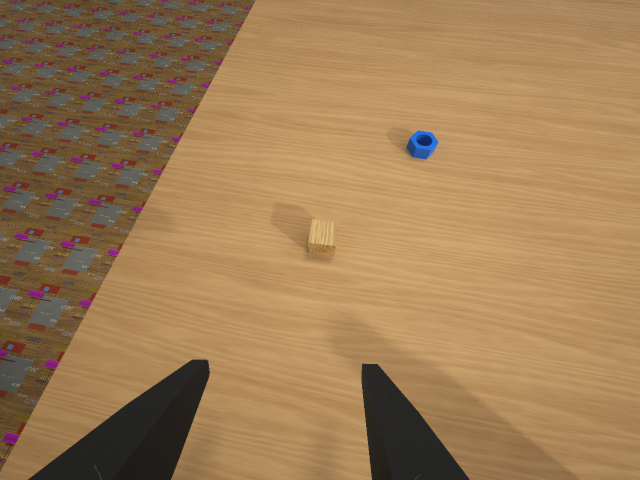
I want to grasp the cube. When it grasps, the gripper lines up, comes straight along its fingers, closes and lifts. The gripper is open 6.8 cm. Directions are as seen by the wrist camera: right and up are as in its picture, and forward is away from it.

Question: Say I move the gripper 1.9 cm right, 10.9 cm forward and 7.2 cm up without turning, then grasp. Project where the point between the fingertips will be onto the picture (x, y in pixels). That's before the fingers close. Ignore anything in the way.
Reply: (323, 222)

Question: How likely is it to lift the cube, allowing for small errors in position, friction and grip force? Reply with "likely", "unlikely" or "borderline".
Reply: borderline
